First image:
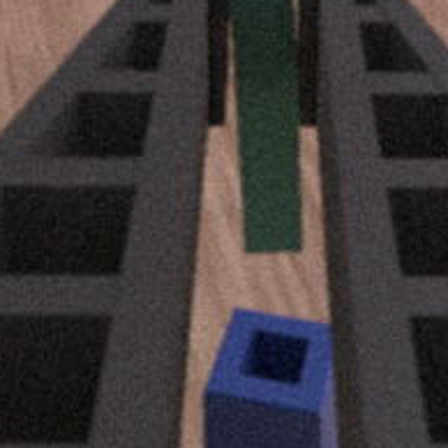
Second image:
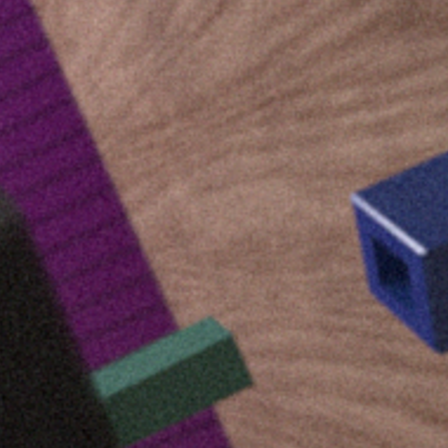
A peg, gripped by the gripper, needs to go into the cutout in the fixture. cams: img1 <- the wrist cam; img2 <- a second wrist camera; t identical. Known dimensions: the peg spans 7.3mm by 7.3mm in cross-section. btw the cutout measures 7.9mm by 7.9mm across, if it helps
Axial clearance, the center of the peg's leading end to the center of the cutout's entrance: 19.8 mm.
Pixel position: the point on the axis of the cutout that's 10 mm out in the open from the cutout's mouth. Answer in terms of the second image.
x=309, y=310
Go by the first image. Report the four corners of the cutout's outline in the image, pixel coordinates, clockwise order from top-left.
x=253, y=328, x=311, y=339, x=298, y=386, x=238, y=374
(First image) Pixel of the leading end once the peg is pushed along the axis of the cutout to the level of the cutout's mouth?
x=272, y=359
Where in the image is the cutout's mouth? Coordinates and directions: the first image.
x=275, y=356
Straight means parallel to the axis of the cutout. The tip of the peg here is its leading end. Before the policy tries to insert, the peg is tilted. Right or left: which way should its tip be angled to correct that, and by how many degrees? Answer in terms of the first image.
Left, 2.9 degrees
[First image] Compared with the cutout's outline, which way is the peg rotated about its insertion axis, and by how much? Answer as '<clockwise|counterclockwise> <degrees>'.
counterclockwise 13.4
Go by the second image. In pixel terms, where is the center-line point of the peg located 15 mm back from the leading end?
x=116, y=406
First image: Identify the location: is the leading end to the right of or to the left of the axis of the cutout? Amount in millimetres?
0 mm
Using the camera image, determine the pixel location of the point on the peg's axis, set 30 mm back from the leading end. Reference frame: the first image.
x=263, y=20
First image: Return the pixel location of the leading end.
x=273, y=232
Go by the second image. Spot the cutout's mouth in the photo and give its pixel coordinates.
x=392, y=274
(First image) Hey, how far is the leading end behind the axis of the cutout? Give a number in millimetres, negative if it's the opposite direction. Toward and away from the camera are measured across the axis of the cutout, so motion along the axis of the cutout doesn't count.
0
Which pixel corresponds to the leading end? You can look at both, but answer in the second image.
x=232, y=349
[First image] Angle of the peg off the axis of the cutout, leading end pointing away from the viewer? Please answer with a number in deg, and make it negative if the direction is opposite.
1.3
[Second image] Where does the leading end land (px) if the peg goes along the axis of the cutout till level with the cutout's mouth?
x=395, y=278
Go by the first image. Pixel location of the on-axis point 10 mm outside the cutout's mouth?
x=276, y=294
